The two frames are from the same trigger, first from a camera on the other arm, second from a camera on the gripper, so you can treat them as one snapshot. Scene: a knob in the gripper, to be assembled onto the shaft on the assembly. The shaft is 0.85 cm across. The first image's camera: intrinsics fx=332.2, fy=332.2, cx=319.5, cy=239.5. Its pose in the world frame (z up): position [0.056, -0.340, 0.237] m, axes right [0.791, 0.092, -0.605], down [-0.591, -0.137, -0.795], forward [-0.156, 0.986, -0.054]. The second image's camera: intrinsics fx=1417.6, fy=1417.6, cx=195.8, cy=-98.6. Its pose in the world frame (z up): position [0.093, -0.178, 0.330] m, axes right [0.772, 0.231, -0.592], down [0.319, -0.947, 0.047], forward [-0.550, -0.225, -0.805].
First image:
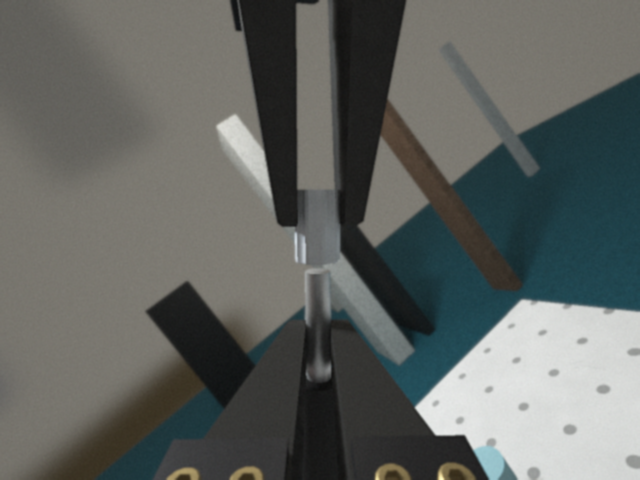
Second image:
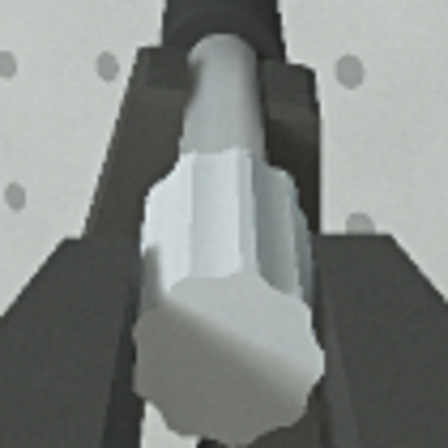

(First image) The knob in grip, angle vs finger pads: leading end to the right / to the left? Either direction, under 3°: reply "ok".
ok

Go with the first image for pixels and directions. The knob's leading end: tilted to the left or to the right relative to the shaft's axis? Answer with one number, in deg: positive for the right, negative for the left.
0.0
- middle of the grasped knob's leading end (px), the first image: (317, 260)
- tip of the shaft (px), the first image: (317, 271)
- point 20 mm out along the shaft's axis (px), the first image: (316, 210)
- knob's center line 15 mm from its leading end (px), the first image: (316, 215)
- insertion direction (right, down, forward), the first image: [0.01, 0.99, 0.14]
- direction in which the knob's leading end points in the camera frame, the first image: [0.01, 0.99, 0.14]
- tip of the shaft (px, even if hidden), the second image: (224, 204)
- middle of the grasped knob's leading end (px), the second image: (224, 221)
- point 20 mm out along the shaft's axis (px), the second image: (226, 314)
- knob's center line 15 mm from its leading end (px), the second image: (226, 304)
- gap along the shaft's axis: 3.5 mm
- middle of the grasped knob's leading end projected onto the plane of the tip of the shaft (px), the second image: (224, 204)
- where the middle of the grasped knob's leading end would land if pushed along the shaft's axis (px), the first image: (317, 271)
